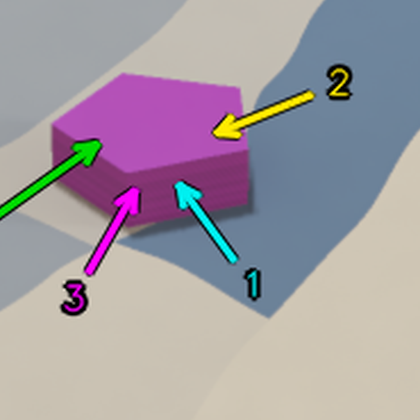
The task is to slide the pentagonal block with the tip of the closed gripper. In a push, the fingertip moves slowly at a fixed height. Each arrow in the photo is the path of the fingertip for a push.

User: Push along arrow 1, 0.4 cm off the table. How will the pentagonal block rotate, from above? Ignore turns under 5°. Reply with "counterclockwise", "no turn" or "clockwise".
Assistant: no turn
